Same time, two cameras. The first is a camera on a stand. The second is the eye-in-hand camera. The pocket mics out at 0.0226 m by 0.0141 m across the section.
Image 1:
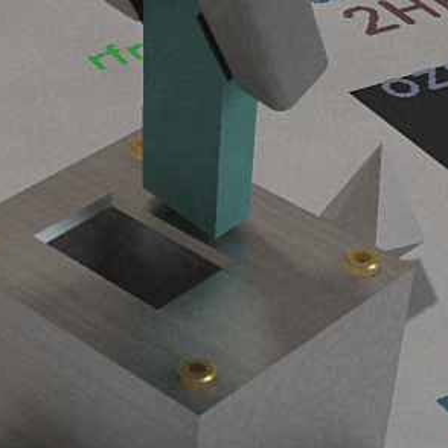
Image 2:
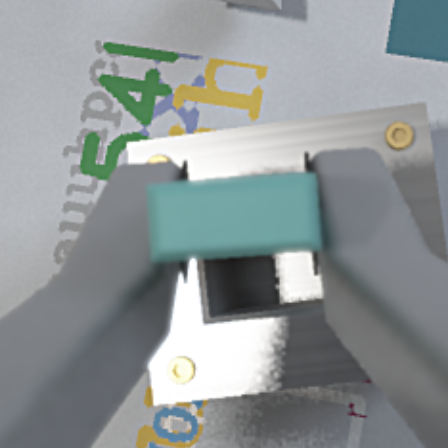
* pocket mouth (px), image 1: (133, 248)
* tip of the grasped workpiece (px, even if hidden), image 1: (195, 206)
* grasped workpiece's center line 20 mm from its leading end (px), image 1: (199, 101)
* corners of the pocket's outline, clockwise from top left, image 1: (45, 236), (112, 198), (223, 261), (157, 302)
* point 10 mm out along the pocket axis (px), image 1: (135, 191)
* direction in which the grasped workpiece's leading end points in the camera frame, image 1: [0.02, 0.67, 0.75]
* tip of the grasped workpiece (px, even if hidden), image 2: (256, 194)
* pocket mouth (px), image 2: (266, 270)
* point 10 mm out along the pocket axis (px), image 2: (259, 270)
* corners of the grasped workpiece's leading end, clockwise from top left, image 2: (216, 182), (294, 177), (296, 207), (218, 212)
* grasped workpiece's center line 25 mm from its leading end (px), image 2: (251, 200)
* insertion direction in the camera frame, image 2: [0.08, 0.09, 0.99]
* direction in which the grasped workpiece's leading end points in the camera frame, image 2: [-0.02, -0.03, 1.00]
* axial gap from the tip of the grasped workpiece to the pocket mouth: 1.1 mm
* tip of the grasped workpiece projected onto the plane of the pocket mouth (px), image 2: (257, 195)
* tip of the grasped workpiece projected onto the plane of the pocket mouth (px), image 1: (194, 212)

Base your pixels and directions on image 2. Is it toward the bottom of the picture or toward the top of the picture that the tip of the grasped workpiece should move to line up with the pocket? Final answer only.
down

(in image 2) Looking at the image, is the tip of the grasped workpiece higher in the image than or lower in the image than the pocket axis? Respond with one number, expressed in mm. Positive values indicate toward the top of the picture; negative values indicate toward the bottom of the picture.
13.2

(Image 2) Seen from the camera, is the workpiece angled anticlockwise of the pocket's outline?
No

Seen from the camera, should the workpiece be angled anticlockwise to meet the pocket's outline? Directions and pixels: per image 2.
Yes

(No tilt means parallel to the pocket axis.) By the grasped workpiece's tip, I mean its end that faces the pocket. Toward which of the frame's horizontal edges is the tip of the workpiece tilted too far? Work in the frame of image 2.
Toward the top edge

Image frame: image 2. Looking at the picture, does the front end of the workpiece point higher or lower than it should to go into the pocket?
higher

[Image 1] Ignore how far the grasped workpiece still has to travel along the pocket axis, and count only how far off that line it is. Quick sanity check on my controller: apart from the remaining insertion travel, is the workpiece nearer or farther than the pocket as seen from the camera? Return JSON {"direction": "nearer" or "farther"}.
{"direction": "farther"}

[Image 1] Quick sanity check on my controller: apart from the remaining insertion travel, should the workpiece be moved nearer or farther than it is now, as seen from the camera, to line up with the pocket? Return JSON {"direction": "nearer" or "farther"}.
{"direction": "nearer"}
